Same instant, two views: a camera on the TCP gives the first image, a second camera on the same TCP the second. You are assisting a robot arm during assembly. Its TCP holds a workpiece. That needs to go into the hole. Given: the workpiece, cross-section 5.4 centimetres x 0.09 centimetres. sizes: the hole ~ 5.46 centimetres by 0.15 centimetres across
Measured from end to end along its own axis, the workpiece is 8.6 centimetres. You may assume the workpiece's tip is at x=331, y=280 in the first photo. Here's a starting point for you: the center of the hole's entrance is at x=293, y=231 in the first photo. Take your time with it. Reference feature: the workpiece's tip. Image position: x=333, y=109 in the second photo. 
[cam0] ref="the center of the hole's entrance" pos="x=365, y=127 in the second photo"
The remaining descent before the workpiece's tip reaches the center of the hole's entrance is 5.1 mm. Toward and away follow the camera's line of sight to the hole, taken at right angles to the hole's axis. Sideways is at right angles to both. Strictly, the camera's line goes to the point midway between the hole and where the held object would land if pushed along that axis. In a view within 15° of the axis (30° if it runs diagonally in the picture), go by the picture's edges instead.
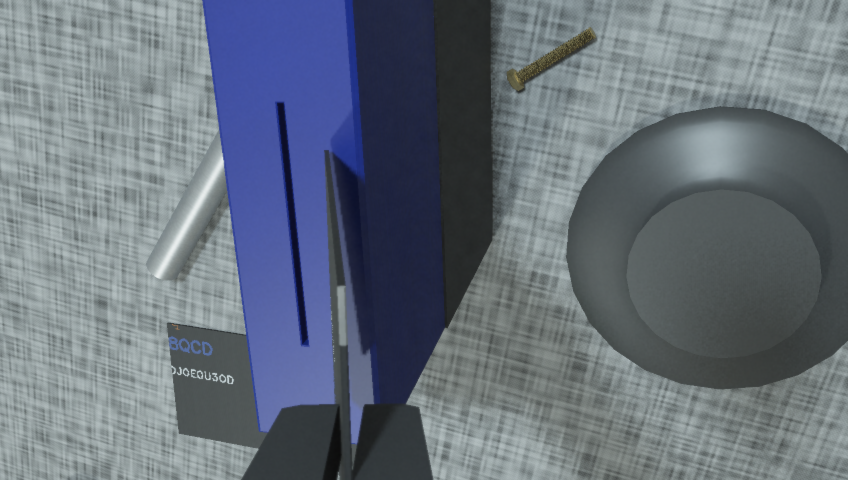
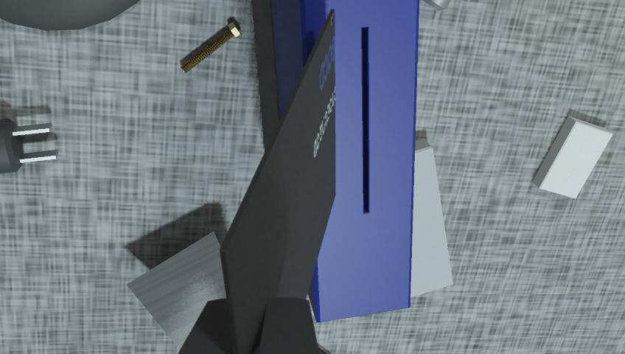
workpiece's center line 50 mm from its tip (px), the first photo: x=339, y=381
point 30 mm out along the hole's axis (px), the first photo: x=228, y=293
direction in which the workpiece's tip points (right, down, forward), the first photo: [-0.12, -0.26, 0.96]
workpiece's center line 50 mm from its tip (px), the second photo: x=290, y=233
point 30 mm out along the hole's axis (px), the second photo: x=398, y=176
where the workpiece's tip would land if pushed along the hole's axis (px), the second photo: x=329, y=102
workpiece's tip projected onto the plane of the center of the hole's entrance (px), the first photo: x=340, y=270

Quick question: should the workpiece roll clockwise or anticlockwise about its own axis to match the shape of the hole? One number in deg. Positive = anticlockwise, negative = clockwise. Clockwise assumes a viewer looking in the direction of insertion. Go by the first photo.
+1

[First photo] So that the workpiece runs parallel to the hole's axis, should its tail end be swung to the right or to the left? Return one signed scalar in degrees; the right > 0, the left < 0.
-11

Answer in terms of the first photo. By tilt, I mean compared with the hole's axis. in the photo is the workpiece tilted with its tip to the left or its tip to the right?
left

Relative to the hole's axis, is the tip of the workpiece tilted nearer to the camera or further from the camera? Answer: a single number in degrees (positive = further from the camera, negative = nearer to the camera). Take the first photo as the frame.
+21

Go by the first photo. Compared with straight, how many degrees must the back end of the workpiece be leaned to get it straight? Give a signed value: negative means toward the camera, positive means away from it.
+21°

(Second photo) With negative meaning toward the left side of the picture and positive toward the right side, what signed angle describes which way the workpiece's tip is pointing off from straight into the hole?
+22°

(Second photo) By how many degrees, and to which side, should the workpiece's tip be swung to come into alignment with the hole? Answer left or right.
22 degrees, left
